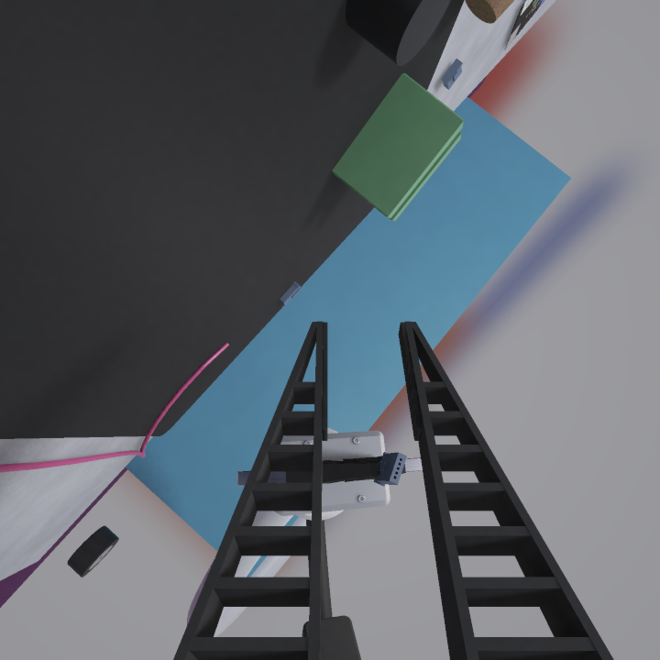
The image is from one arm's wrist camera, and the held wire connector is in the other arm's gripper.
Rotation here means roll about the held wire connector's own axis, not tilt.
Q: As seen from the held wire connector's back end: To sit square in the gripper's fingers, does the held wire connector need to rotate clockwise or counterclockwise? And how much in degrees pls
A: clockwise, 27°
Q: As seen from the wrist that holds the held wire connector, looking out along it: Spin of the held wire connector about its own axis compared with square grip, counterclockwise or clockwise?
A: counterclockwise
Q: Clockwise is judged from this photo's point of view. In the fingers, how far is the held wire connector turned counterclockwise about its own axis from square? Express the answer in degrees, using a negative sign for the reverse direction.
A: -27
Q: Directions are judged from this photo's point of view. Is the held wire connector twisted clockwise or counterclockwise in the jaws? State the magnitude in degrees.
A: clockwise, 27°
